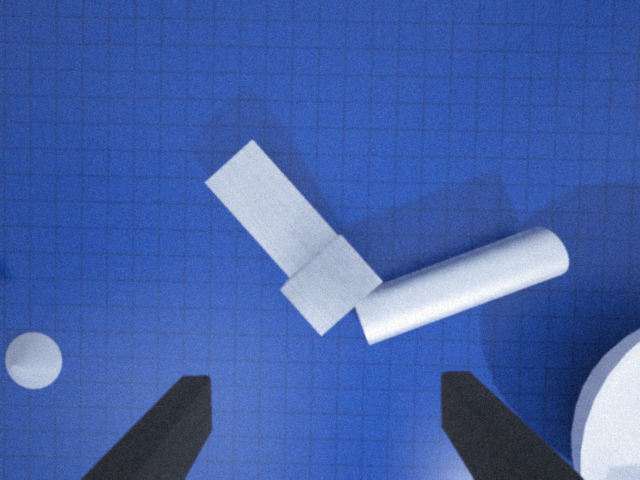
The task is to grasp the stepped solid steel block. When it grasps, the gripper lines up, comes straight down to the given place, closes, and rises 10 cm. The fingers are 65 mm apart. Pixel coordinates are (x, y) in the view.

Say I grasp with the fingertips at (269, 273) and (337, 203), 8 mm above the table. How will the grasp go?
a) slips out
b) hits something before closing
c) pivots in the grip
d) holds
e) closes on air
d
